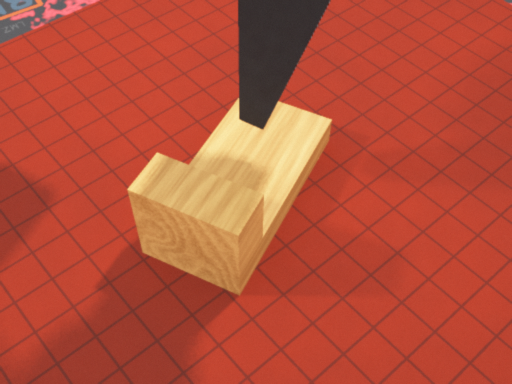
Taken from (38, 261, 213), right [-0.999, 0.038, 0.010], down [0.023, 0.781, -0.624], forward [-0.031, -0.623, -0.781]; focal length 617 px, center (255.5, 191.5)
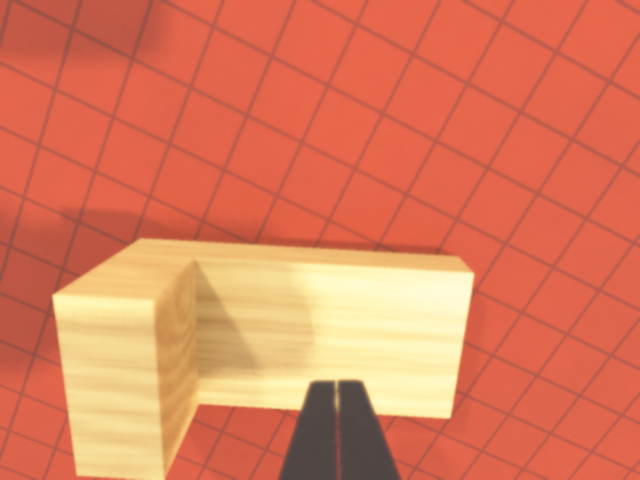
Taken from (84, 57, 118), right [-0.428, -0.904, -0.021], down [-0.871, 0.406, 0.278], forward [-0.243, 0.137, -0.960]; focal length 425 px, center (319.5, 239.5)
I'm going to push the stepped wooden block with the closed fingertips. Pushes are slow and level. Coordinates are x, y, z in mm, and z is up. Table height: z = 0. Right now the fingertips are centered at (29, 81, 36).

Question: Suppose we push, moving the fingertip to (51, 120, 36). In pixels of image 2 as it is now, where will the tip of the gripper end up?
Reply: (139, 378)

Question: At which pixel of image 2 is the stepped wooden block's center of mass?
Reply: (253, 336)

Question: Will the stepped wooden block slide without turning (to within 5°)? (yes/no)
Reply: yes
